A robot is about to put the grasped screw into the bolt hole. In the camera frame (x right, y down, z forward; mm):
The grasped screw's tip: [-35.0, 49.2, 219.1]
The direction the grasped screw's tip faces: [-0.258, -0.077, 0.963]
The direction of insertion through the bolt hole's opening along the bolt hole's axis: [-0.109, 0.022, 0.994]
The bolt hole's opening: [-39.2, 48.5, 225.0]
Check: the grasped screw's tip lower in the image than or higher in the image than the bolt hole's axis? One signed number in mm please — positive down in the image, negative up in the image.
0.9

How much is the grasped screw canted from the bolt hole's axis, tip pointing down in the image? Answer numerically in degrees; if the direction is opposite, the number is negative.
-6

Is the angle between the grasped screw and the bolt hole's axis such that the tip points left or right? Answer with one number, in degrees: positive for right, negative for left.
-9

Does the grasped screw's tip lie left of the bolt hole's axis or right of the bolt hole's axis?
right
